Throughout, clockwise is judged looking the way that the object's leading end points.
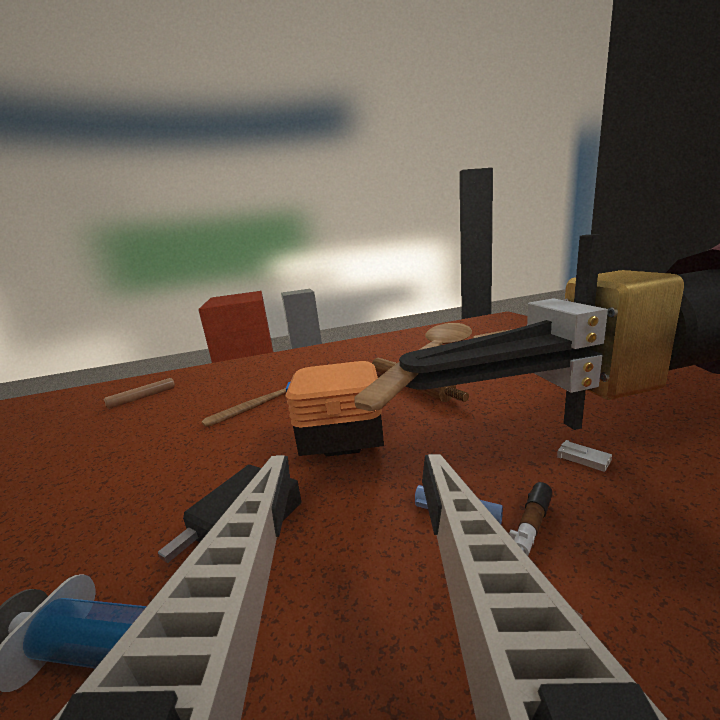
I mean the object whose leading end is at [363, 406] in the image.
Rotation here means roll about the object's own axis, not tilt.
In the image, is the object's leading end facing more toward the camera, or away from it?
toward
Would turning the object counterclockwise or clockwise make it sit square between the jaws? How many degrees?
4 degrees clockwise
